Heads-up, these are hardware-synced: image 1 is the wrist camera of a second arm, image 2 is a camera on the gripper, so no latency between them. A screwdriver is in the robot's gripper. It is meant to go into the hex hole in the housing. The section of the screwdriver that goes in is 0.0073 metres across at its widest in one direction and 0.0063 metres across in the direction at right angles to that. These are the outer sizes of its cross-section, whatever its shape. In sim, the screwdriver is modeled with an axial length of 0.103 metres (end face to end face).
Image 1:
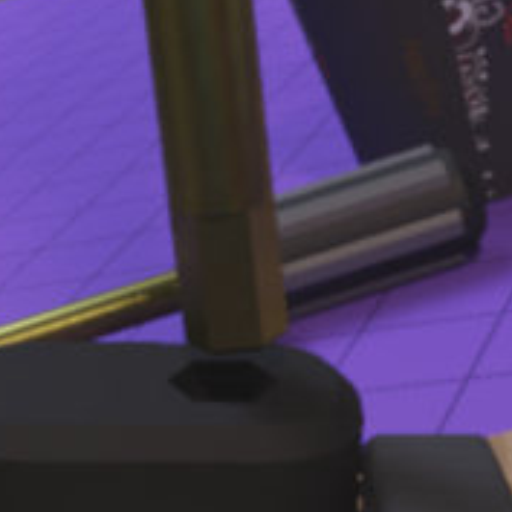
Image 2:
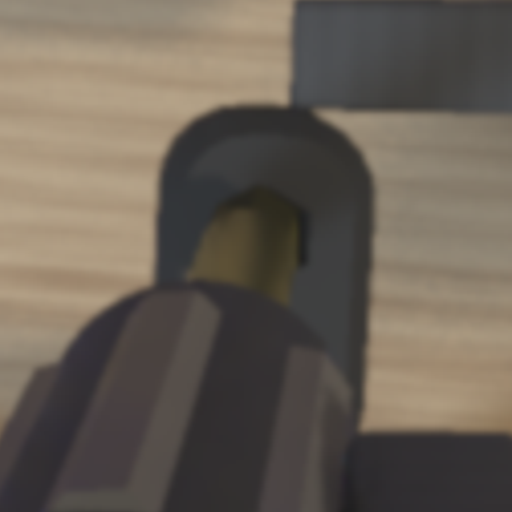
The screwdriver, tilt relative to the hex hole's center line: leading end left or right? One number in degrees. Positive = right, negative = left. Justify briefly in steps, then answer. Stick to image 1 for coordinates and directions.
Leading end at (237, 340)
20 mm back along its center line: (203, 53)
If it were straight, that would be at (244, 57)
The difference has a component of 40.5 px left
At about 15.28 px/mm, that's 40.5 / 15.28 = 2.7 mm
Its tail end leans asin(2.7 / 20) = 8° that way, so its leading end points right
Answer: +8
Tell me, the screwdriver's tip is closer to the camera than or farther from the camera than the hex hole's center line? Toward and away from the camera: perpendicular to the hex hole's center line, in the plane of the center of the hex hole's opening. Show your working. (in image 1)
Leading end at (237, 340), hex hole at (223, 381)
Gap along the axis ≈ 2.7 mm
Pushed straight in, it lands at (236, 375)
Its miss has a component of 5.5 px farther from the camera
Scale that way ≈ 5.98 px/mm
Offset = 5.5 / 5.98 = 0.9 mm
Answer: farther
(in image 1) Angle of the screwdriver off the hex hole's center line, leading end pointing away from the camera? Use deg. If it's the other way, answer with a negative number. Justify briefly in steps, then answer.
If it were straight, the screwdriver would be seen about 66° from end-on
It's seen about 72° from end-on
Its tail end leans 72 - 66 = 6° farther from the camera, so its leading end points closer to the camera
Answer: -6
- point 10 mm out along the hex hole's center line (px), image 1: (226, 247)
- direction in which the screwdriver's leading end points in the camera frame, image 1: [0.13, 0.91, 0.38]
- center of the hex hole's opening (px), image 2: (265, 237)
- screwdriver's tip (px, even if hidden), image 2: (256, 227)
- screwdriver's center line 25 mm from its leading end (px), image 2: (233, 305)
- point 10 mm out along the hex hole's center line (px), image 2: (272, 249)
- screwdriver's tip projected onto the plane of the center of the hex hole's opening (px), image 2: (254, 224)
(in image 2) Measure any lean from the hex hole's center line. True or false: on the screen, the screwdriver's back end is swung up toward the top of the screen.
False
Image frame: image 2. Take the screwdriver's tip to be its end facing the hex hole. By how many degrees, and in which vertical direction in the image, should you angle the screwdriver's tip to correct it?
7° down
